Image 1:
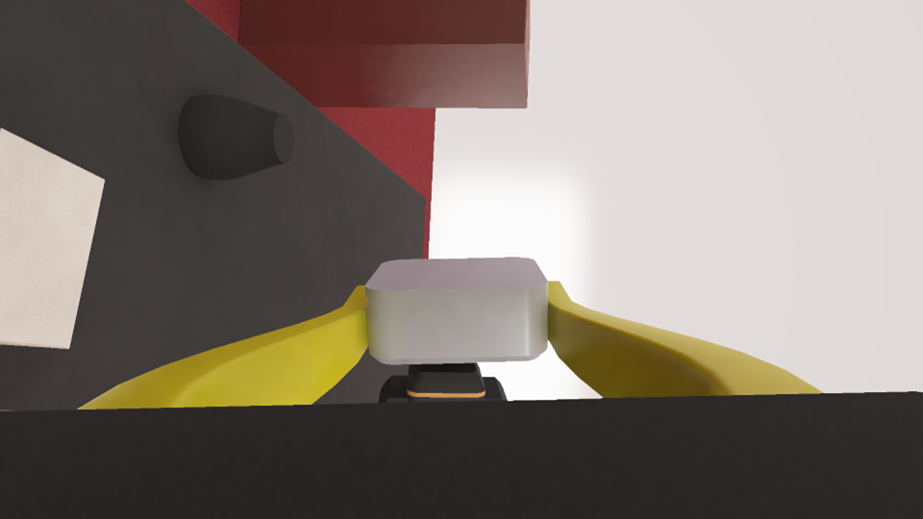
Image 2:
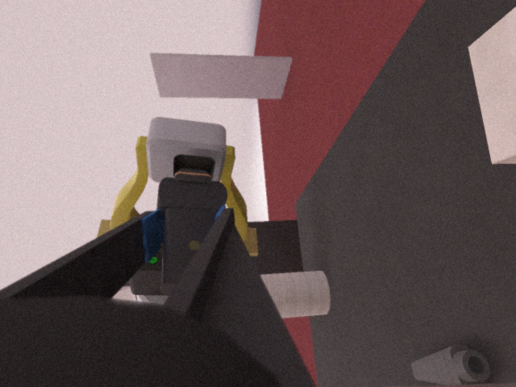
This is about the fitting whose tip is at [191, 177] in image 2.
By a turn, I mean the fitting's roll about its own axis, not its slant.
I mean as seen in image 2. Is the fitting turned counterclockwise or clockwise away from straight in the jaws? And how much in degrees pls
clockwise, 19°

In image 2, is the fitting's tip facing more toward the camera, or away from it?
away

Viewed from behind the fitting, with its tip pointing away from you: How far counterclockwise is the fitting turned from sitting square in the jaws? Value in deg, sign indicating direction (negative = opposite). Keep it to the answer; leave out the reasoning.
-19
